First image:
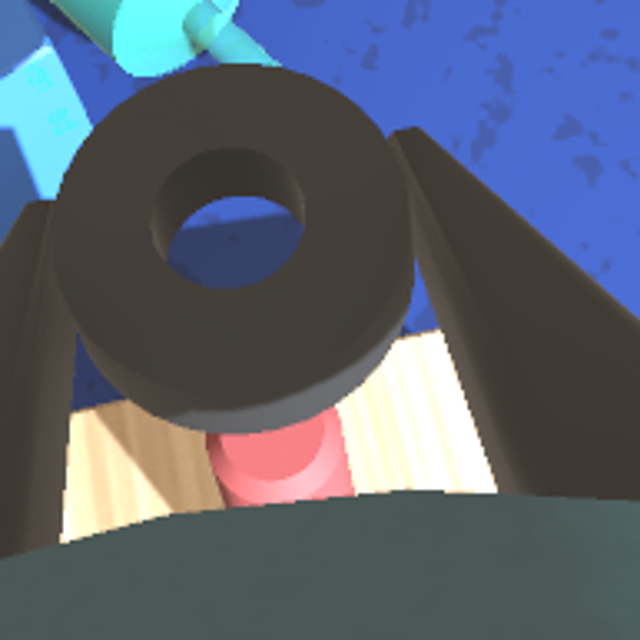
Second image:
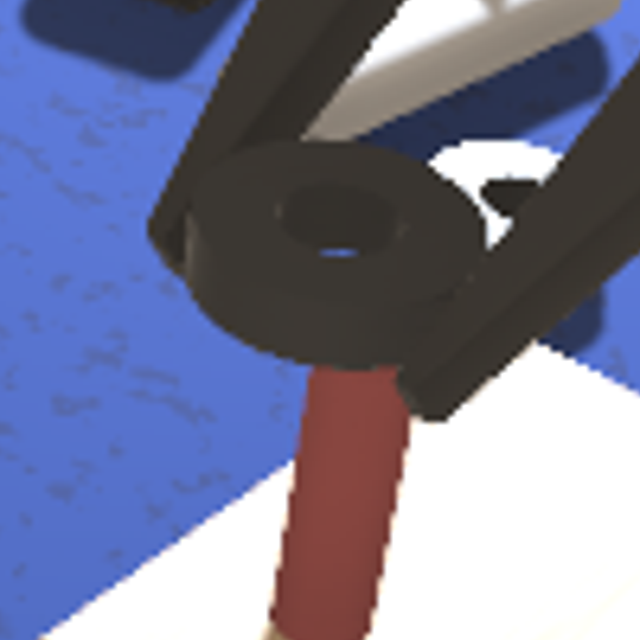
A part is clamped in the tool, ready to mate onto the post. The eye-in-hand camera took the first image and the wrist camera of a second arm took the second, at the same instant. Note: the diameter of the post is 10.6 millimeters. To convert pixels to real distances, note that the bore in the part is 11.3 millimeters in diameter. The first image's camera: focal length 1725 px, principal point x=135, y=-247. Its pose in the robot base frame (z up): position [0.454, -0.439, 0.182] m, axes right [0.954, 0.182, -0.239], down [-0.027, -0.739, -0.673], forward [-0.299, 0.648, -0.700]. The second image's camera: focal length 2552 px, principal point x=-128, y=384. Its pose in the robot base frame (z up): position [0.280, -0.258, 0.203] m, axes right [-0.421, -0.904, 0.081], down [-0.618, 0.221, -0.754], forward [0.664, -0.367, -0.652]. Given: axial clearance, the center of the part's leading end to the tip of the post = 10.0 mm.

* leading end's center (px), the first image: x=239, y=263
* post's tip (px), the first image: x=271, y=427
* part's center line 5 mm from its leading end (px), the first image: x=231, y=230
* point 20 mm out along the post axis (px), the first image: x=239, y=304
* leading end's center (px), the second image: x=329, y=284
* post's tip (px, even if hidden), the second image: x=372, y=337
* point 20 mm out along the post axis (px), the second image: x=405, y=158
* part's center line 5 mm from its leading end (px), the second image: x=337, y=238
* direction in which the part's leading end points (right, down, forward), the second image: [-0.03, 0.79, 0.61]
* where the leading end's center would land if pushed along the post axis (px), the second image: x=314, y=372
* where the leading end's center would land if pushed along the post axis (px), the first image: x=255, y=324
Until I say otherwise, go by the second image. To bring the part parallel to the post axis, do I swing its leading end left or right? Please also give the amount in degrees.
0°
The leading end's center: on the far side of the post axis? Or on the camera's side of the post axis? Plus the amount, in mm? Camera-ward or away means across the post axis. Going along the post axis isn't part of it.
camera's side, 7 mm
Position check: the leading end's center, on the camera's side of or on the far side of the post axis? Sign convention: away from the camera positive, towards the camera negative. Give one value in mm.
-7
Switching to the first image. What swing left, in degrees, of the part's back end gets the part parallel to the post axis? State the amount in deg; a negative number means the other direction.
0
